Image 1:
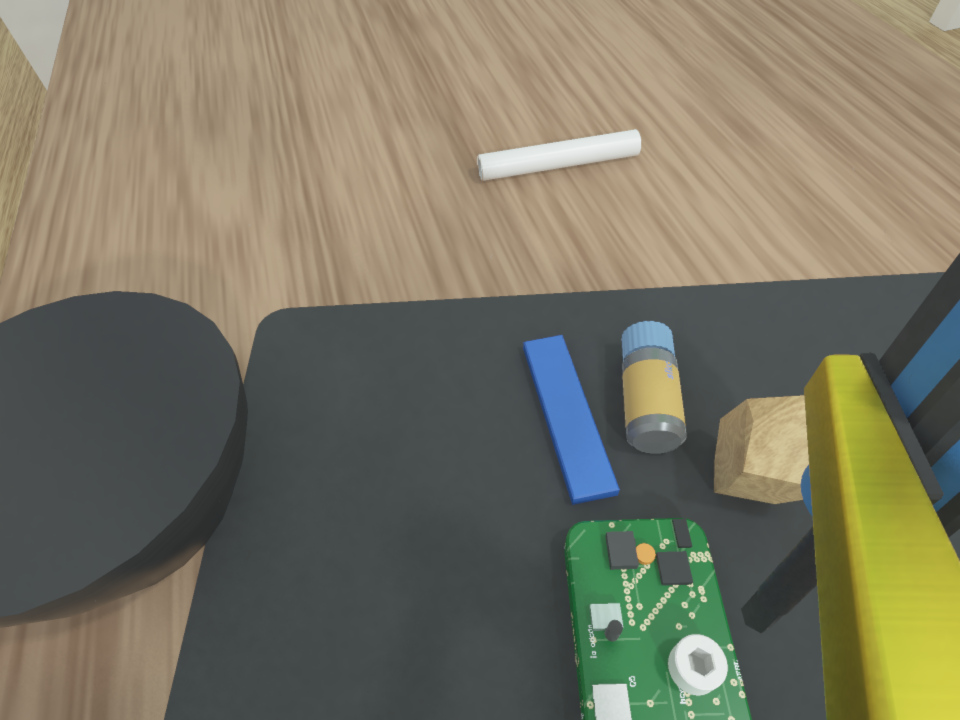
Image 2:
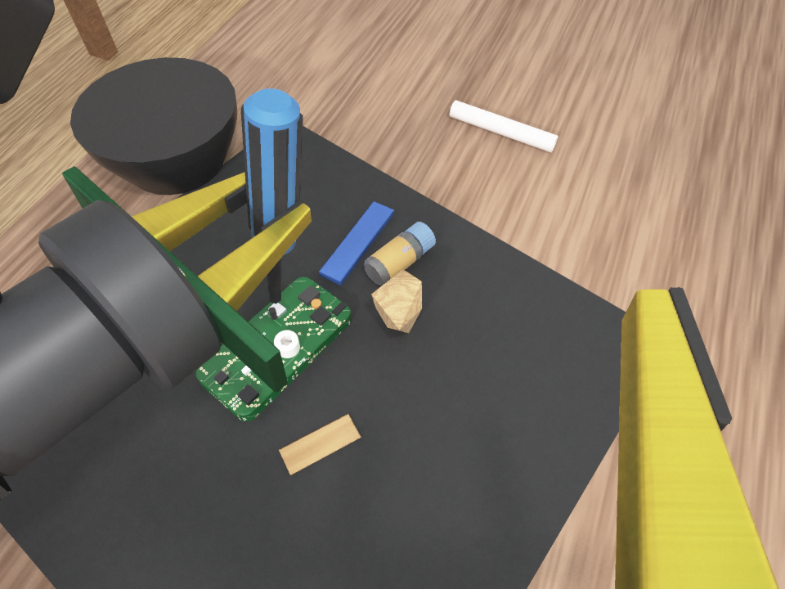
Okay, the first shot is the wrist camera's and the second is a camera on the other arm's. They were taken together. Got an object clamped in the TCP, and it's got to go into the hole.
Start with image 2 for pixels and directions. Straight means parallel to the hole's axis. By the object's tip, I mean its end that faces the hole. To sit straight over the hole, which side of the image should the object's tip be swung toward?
Right
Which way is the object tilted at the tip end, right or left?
Left
